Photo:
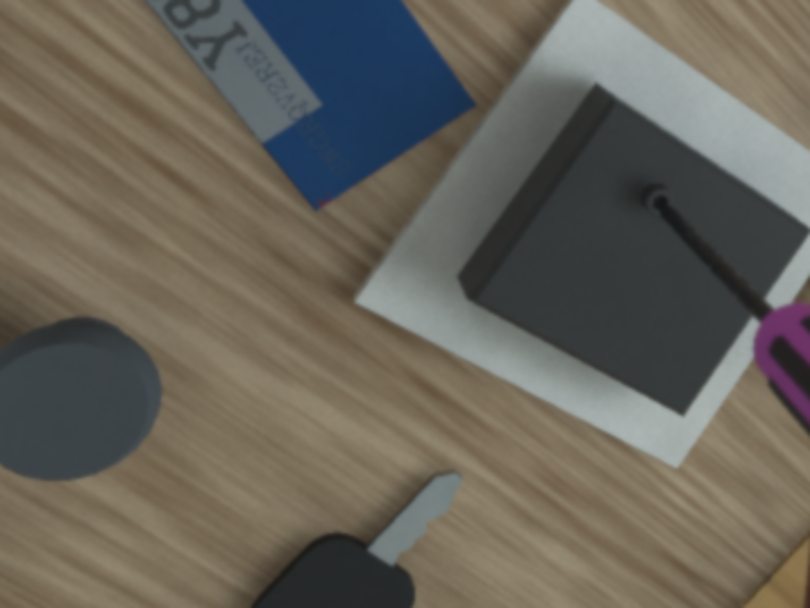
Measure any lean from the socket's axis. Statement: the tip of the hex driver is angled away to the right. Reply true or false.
true
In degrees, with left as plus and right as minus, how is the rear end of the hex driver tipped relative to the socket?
+3°
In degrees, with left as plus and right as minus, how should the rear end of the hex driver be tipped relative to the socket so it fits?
-3°
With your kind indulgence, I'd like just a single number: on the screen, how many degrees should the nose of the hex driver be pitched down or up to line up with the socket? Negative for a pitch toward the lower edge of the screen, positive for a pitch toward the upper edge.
+2°
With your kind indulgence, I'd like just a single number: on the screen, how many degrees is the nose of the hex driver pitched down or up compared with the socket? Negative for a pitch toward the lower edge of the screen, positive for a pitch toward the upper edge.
-2°
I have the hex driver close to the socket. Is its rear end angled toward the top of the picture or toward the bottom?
Top
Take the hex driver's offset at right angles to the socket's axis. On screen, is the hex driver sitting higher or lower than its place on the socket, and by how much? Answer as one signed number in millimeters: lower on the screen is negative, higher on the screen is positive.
+0.9 mm
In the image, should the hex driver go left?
No
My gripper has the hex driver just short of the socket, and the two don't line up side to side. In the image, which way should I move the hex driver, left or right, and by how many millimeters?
Right, 1.2 mm
